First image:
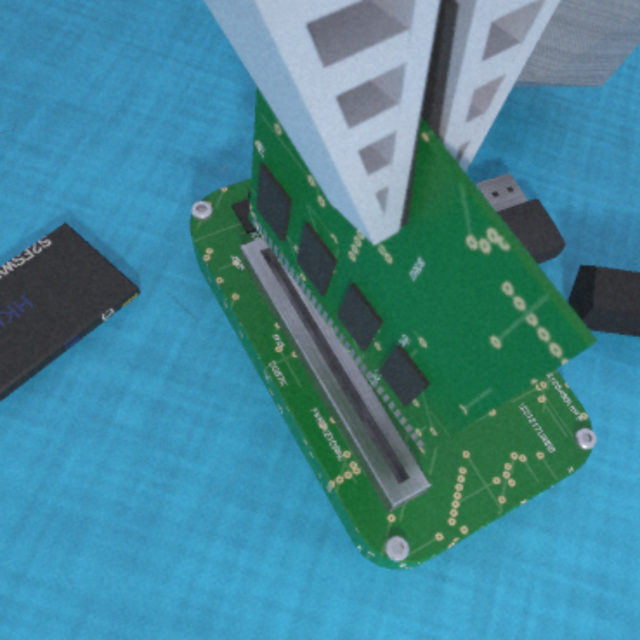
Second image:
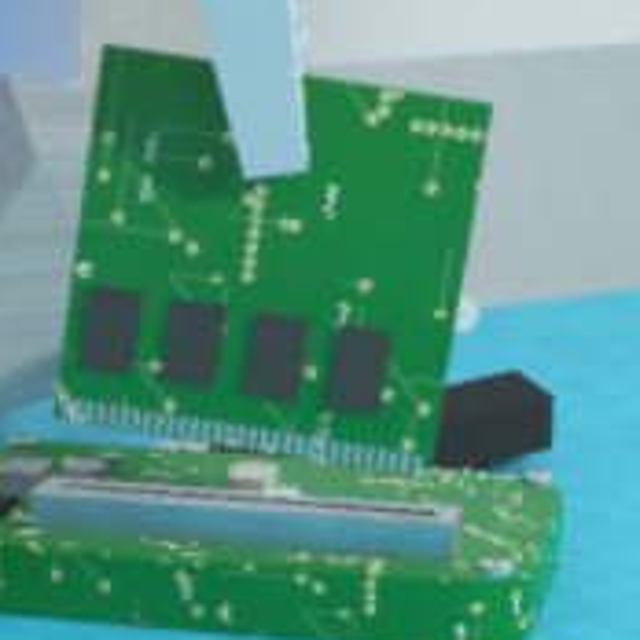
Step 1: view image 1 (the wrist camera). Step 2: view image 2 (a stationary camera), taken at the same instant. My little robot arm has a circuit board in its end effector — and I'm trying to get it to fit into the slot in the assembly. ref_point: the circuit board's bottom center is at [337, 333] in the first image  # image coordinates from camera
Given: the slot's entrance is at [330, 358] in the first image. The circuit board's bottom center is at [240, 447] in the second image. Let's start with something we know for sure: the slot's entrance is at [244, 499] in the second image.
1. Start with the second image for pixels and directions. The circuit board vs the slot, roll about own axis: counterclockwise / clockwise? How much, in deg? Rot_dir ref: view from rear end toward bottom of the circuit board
counterclockwise, 8 degrees
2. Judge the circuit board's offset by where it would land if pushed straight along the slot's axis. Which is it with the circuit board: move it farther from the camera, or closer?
Move it closer to the camera, 1.9 mm.
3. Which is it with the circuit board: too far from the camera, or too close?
Too far from the camera, 1.9 mm.
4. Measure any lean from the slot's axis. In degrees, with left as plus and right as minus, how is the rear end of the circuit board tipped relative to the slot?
-8°
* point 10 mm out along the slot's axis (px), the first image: [334, 337]
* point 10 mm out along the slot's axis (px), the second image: [245, 442]
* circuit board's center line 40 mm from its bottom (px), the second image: [275, 218]
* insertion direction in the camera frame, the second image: [0.00, 0.96, 0.27]
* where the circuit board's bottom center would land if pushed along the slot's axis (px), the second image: [239, 495]
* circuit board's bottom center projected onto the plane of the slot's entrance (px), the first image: [334, 351]
